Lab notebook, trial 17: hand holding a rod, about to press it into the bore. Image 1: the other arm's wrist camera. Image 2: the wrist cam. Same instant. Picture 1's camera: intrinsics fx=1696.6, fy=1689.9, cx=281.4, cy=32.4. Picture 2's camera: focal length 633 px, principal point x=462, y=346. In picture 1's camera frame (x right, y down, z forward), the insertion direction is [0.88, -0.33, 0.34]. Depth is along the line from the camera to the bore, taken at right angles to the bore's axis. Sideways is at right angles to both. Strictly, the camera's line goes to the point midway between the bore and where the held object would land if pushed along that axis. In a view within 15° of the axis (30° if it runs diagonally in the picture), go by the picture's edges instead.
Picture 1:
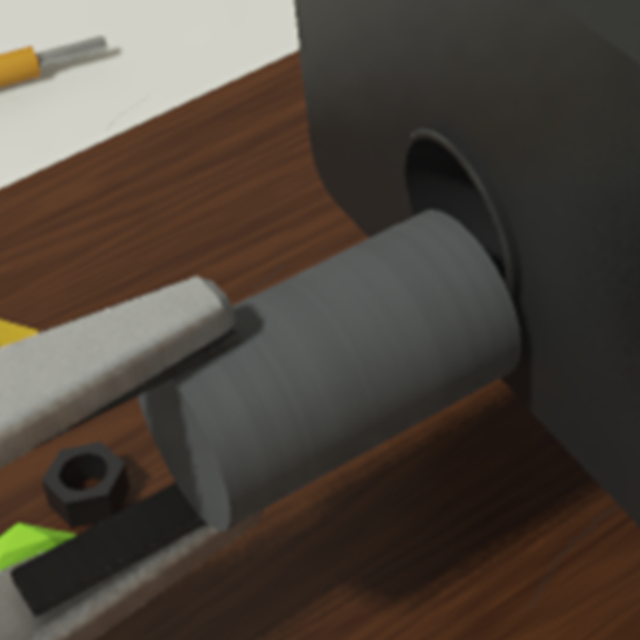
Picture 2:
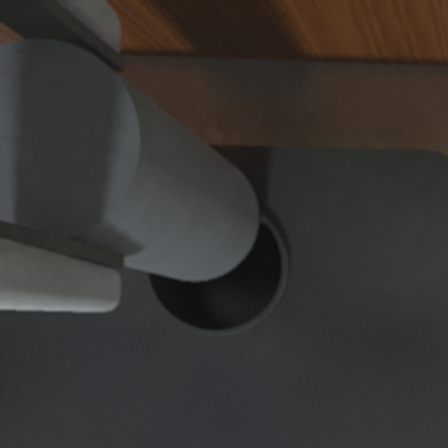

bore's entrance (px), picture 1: x=453, y=225
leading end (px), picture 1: x=463, y=292
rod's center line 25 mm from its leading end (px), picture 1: x=331, y=361
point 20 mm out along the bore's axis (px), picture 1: x=342, y=272
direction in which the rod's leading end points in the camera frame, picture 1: [0.85, -0.36, 0.39]
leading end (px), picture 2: x=194, y=216
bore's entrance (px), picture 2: x=215, y=264
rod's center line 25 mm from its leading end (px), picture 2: x=136, y=188
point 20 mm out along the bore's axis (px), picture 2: x=182, y=251
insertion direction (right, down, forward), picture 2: [-0.08, 0.00, 1.00]
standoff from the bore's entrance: 1.3 mm
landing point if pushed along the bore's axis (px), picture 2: x=196, y=217
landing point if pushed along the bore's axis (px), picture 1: x=470, y=289
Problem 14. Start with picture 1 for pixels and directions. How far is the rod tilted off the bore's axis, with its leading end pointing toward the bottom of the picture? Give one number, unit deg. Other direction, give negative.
-3.2
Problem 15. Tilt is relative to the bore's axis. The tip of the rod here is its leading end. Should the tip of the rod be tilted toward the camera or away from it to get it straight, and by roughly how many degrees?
Toward the camera, 3.1°
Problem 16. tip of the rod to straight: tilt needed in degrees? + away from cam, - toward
-3.1°
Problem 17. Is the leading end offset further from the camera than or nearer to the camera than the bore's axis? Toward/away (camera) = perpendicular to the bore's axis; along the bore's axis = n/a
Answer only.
further
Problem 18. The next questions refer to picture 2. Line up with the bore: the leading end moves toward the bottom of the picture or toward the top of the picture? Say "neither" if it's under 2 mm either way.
down
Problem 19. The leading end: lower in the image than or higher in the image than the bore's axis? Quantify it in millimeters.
higher, 7.5 mm
